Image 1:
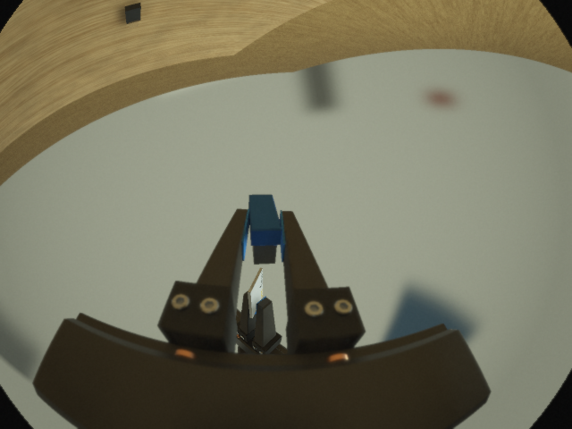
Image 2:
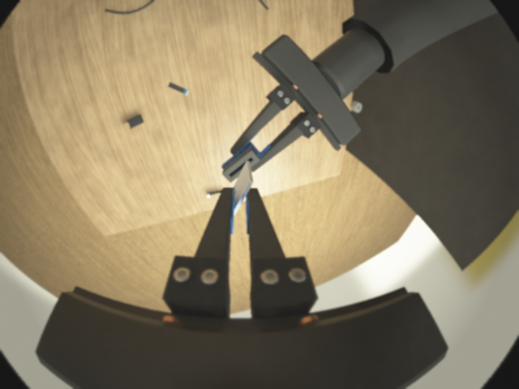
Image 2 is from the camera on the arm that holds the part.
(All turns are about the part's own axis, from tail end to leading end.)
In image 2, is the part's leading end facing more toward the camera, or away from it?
Away
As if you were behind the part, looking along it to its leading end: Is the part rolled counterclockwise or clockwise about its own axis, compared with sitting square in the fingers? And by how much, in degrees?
24° clockwise
